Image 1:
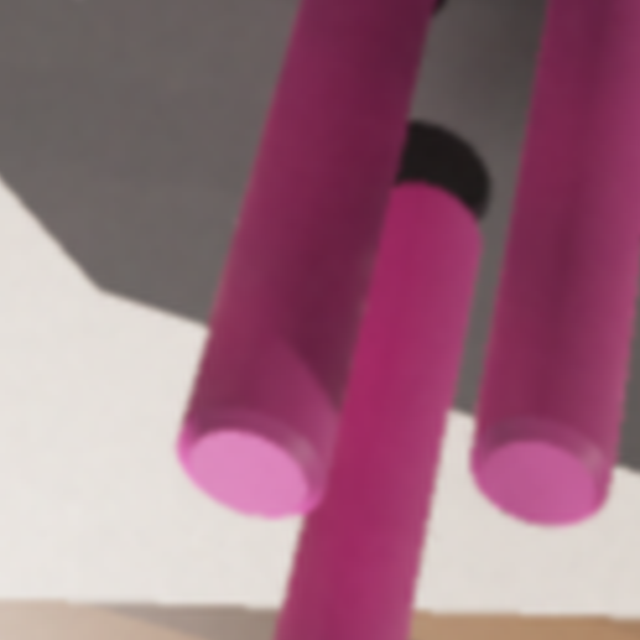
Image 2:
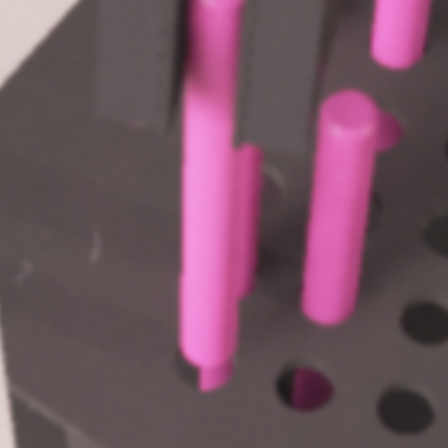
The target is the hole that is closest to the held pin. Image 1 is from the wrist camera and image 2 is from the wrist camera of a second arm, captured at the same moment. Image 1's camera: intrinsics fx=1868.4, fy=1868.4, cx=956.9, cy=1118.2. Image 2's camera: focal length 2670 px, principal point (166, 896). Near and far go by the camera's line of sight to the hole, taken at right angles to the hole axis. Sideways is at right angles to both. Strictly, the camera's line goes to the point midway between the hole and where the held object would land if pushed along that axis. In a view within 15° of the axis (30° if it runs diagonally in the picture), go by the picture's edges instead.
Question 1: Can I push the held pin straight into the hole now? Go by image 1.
Yes. It's lined up and straight, so guide it straight in.
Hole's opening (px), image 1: (428, 179)
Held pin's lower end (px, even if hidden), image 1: (427, 226)
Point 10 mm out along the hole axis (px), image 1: (404, 292)
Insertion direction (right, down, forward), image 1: [0.00, -0.88, 0.48]
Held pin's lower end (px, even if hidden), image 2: (209, 345)
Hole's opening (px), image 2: (204, 361)
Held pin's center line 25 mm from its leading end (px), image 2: (213, 231)
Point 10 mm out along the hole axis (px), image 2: (205, 319)
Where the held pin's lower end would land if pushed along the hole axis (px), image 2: (208, 363)
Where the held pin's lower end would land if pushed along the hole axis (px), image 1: (437, 180)
